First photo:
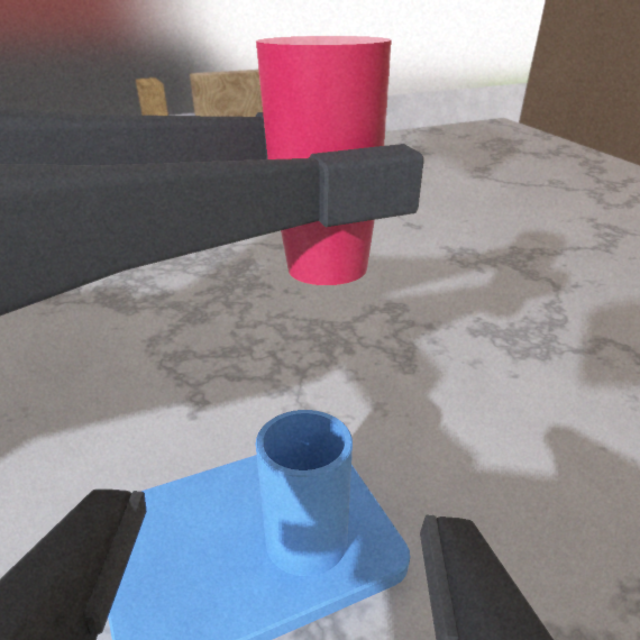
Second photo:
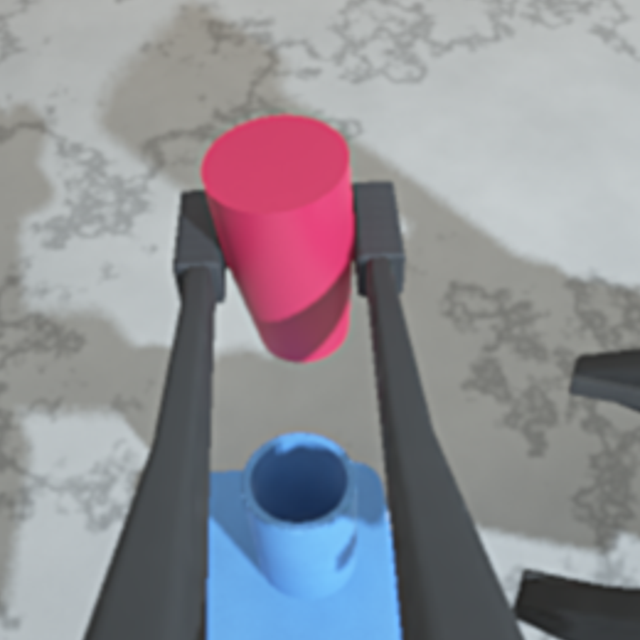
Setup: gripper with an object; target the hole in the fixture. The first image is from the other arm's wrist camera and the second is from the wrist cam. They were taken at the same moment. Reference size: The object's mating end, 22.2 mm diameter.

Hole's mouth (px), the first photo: (304, 440)
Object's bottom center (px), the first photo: (327, 268)
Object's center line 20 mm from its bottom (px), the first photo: (326, 172)
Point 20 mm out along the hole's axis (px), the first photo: (302, 384)
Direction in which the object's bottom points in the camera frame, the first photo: [0.01, 0.80, 0.60]
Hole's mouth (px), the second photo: (298, 480)
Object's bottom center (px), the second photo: (303, 326)
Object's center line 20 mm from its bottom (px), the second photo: (291, 255)
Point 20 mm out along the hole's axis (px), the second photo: (294, 438)
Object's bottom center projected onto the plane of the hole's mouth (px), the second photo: (314, 461)
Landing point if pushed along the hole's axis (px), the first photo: (325, 444)

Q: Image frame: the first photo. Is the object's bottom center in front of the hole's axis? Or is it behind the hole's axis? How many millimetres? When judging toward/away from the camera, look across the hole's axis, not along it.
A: 1.6 mm in front

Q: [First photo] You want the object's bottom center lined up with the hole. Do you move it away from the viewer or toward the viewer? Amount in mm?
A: 1.6 mm away

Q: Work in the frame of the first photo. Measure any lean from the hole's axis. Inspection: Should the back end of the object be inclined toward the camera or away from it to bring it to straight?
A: The back end should be inclined 3° toward the camera.

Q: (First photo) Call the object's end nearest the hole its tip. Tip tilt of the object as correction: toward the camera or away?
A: As correction, the tip should be tilted 3° away from the camera.

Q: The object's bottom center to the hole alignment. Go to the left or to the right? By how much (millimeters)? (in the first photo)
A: 6.1 mm left

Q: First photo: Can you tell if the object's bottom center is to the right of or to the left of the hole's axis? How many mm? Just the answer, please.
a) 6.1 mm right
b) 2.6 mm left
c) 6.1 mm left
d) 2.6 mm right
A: a

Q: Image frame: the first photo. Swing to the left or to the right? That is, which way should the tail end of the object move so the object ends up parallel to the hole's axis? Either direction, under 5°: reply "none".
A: none
